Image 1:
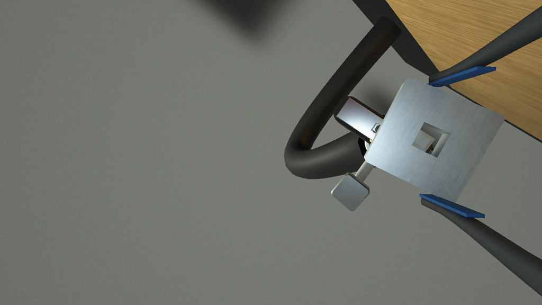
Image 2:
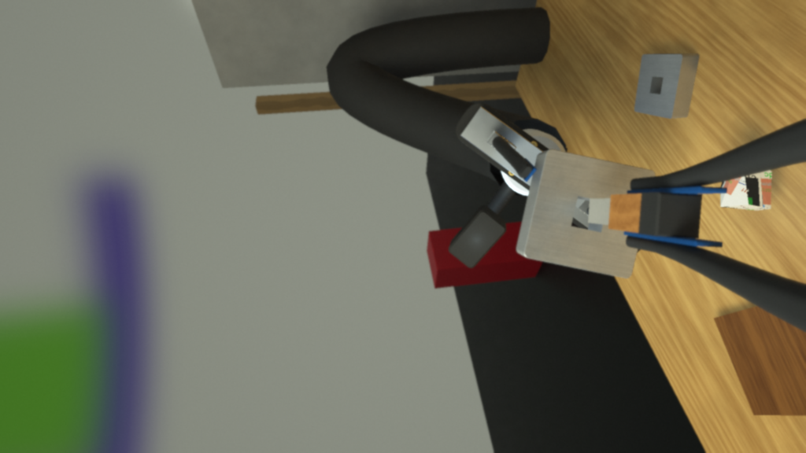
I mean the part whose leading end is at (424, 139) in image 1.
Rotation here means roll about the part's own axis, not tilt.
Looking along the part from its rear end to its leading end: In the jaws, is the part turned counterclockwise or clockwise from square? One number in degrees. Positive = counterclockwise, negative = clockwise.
-24

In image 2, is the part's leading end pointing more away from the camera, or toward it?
Toward
